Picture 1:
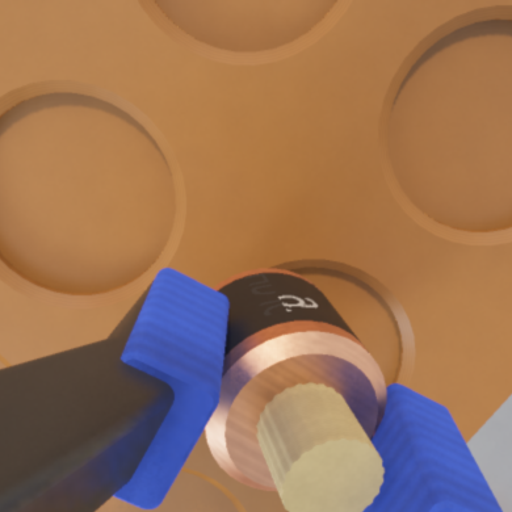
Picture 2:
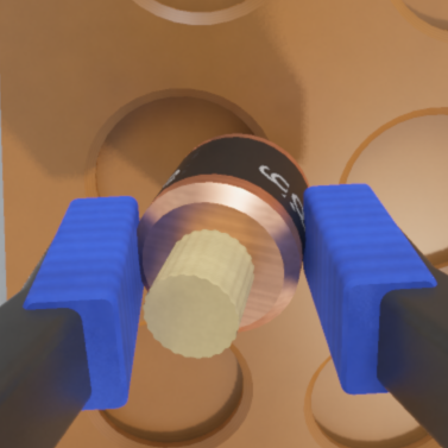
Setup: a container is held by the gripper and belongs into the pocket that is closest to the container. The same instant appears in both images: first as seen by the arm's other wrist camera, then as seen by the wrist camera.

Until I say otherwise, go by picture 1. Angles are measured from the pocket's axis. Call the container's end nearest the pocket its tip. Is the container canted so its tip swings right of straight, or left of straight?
Left
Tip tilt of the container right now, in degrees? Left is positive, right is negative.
+12°
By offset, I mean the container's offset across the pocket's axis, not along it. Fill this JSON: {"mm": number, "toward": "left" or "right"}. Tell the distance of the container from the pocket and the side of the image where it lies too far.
{"mm": 8, "toward": "left"}
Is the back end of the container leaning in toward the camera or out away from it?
away
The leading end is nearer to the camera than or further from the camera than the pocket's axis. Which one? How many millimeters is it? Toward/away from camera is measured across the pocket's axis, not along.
7 mm nearer
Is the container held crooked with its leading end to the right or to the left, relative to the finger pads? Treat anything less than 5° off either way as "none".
Left
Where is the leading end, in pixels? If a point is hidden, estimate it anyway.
(257, 335)
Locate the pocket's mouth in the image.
(310, 360)
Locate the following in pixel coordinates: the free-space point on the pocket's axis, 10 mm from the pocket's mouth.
(315, 387)
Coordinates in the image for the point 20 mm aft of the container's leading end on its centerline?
(292, 402)
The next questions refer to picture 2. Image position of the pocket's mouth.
(181, 183)
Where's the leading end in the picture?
(242, 196)
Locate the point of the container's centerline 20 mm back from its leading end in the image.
(219, 250)
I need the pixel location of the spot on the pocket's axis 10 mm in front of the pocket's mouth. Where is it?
(180, 205)
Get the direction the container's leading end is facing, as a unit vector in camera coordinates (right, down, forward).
[0.22, -0.37, 0.90]
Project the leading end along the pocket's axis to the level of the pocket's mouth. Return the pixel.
(241, 187)
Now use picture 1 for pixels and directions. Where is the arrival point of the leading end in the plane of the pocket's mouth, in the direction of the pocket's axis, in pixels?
(257, 325)
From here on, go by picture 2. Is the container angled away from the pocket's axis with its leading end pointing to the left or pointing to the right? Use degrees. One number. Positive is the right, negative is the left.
14
